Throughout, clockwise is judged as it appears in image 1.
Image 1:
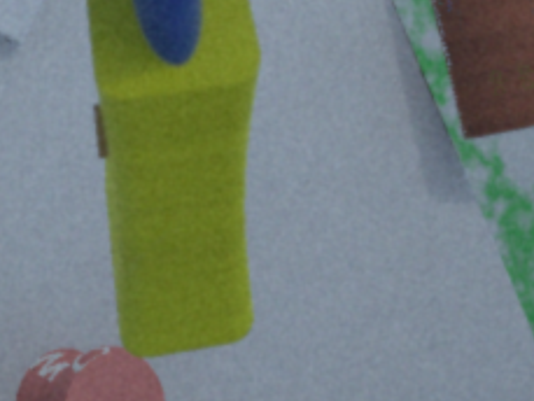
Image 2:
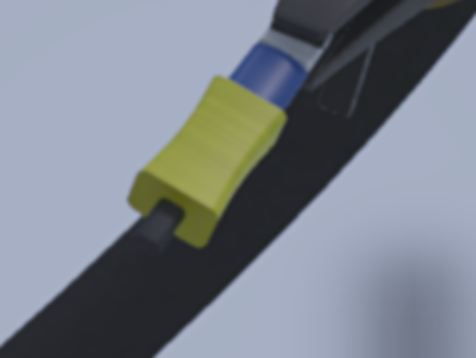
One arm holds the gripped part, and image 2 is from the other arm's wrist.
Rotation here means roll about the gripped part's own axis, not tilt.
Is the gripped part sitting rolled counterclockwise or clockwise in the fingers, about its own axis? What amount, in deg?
counterclockwise, 10°
